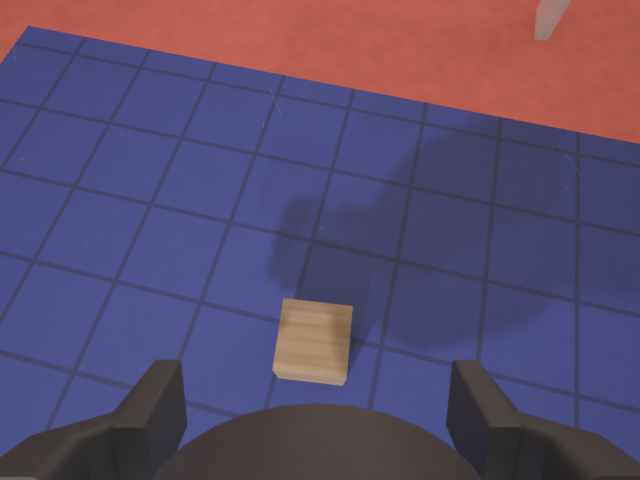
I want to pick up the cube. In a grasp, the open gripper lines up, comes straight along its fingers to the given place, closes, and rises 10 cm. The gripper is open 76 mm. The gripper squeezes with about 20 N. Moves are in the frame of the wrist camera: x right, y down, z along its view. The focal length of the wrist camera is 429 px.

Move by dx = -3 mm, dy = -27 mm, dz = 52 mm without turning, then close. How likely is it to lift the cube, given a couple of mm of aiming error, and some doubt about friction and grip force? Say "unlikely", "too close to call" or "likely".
too close to call

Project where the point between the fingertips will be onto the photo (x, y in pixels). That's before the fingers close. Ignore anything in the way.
(311, 282)

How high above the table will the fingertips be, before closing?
28 mm

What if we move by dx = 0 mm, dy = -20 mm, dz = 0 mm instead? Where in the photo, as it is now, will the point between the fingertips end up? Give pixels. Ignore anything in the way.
(317, 323)

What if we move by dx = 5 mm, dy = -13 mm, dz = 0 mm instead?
(333, 347)

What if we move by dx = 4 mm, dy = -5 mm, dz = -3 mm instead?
(331, 380)

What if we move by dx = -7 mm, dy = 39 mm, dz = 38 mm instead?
(299, 460)
